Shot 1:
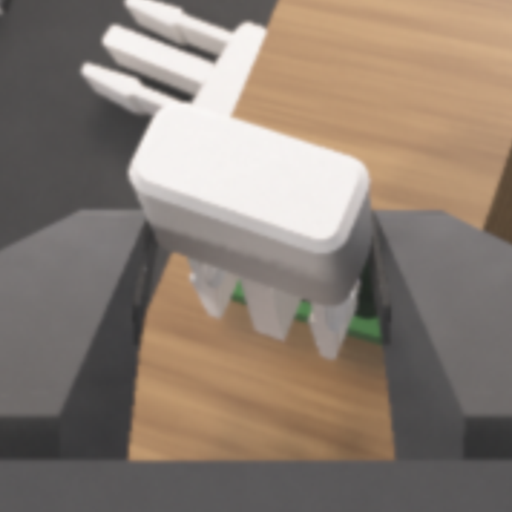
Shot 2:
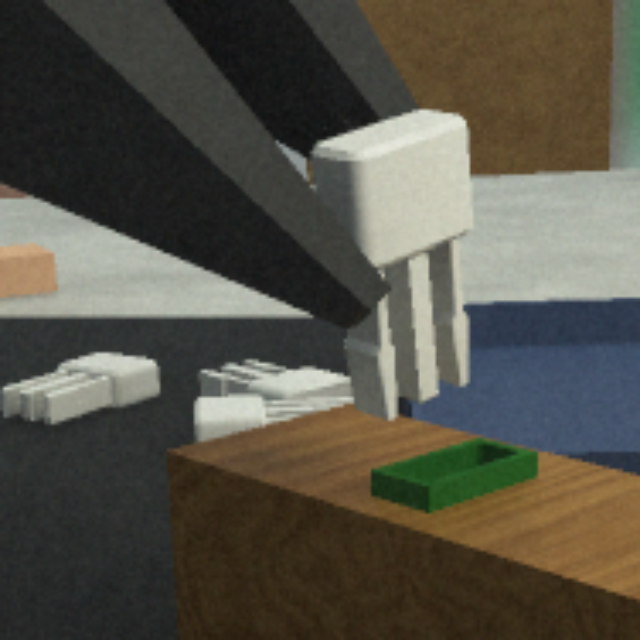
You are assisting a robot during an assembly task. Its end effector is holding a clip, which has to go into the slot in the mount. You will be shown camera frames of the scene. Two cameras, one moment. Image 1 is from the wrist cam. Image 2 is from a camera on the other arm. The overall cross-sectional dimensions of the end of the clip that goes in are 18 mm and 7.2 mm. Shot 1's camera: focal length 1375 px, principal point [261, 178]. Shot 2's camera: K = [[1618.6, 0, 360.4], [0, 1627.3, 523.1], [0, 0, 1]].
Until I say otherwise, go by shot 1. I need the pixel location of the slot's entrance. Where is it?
[317, 272]
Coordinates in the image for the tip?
[281, 310]
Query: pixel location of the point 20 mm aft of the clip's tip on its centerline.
[265, 245]
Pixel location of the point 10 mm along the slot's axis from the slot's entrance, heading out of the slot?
[298, 243]
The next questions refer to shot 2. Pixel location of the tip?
[412, 395]
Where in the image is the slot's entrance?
[455, 461]
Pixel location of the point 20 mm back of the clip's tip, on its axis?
[400, 261]
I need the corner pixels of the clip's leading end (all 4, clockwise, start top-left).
[353, 408], [434, 371], [469, 382], [388, 421]
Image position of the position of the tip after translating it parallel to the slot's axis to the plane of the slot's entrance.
[413, 451]
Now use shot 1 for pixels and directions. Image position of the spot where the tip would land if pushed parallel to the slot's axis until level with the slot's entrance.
[298, 331]
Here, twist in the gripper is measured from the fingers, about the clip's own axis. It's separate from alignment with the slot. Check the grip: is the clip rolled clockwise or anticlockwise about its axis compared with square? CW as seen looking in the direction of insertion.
Clockwise
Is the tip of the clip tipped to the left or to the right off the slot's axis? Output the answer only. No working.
Left
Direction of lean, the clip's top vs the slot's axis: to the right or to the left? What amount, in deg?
10 degrees right
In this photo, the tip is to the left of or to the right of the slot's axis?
Left
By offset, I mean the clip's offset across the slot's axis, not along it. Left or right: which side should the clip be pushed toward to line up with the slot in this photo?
right
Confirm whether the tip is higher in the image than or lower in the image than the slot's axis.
Lower
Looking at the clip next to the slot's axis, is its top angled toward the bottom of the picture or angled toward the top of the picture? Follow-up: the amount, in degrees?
0 degrees
